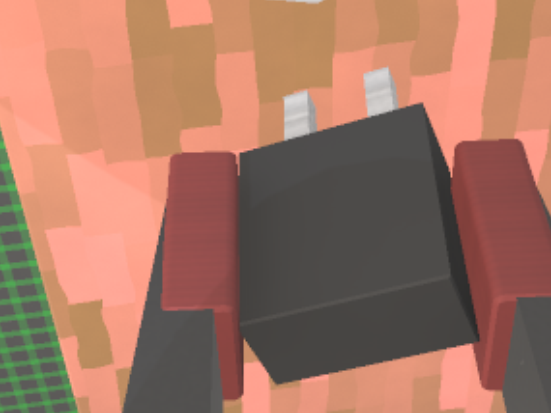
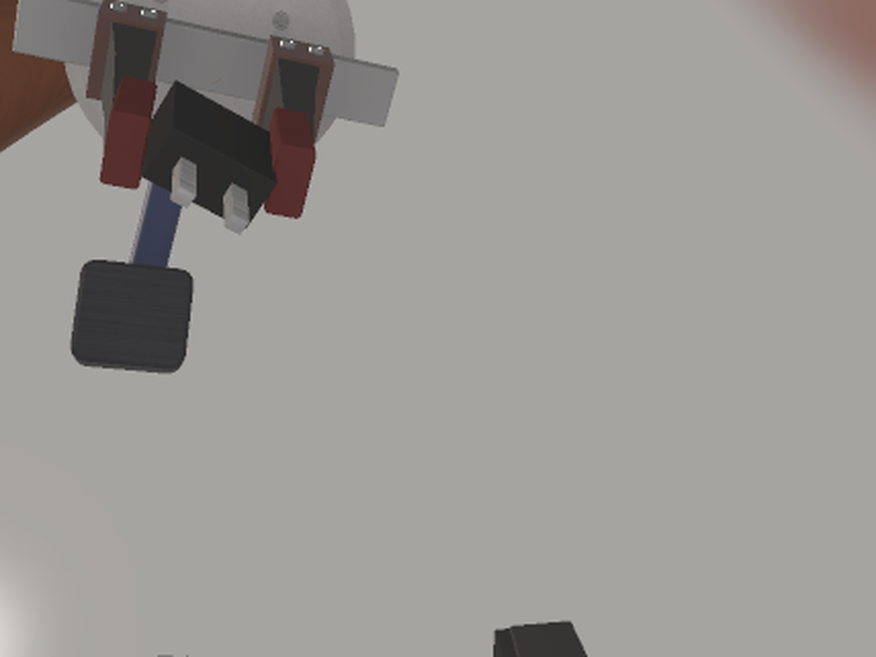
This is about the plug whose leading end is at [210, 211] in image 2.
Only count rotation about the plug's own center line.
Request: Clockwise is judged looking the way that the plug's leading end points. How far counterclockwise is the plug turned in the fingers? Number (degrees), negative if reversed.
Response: 19
